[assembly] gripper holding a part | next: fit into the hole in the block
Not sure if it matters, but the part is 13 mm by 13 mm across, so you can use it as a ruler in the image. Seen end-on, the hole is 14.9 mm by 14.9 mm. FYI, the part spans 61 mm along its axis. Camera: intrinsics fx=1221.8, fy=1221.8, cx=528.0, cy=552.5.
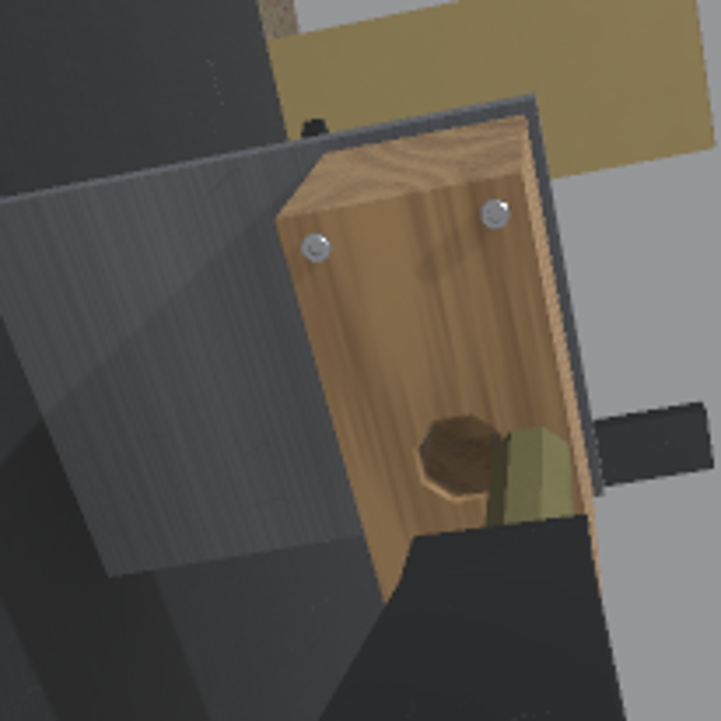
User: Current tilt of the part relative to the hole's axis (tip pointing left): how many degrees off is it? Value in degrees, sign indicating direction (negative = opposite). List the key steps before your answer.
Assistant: Tip at (532, 461)
10 mm back along its center line: (531, 489)
If it were straight, that would be at (532, 487)
The difference has a component of 0.7 px left
At about 6.17 px/mm, that's 0.7 / 6.17 = 0.1 mm
Its tail end leans asin(0.1 / 10) = 1° that way, so its tip points right
Answer: -1
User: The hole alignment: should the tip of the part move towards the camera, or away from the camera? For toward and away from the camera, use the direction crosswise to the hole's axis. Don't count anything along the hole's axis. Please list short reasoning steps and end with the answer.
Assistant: Tip at (532, 461), hole at (462, 459)
Gap along the axis ≈ 10.0 mm
Pushed straight in, it lands at (532, 437)
Its miss has a component of 26.2 px towards the camera
Scale that way ≈ 5.17 px/mm
Offset = 26.2 / 5.17 = 5.1 mm
Answer: Away
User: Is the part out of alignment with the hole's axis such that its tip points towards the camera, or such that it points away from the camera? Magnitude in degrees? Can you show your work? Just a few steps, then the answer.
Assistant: If it were straight, the part would be seen about 25° from end-on
It's seen about 27° from end-on
Its tail end leans 27 - 25 = 2° away from the camera, so its tip points towards the camera
Answer: Towards, 2°
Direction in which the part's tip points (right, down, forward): [0.02, -0.52, 0.85]
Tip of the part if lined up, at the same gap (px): (459, 483)
